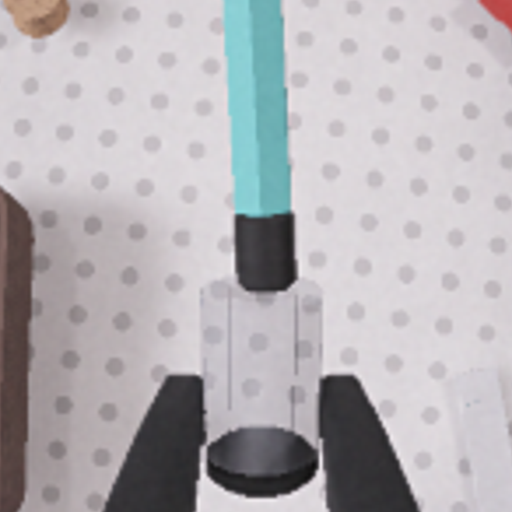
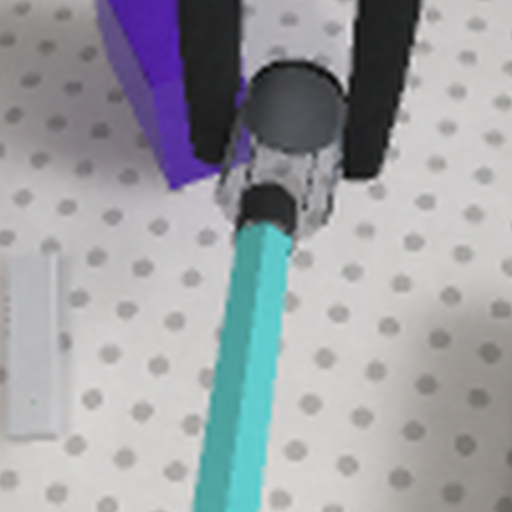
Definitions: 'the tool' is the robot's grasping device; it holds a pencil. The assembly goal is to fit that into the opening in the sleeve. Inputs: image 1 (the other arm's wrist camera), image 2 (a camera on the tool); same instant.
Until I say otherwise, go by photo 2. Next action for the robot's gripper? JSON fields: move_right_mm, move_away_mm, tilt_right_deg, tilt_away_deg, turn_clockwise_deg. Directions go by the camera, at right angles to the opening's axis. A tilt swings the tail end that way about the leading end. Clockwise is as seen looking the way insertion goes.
{"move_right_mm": 0.7, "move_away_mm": -1.4, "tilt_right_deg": -3, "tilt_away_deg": 0, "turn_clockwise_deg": 0}
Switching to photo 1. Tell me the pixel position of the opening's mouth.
(261, 290)
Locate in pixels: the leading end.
(267, 285)
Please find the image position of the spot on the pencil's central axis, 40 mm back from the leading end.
(254, 43)
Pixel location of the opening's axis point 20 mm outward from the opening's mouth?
(261, 171)
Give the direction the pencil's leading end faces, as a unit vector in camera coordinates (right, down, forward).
[0.05, 0.93, 0.37]
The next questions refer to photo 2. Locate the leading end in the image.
(268, 203)
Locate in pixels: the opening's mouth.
(274, 196)
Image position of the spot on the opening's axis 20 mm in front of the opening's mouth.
(259, 262)
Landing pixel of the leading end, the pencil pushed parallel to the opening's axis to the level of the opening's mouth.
(269, 202)
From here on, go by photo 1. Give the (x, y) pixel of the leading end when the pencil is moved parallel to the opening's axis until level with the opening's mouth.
(267, 288)
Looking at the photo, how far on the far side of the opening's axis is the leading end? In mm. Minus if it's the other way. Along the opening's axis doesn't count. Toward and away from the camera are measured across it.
1
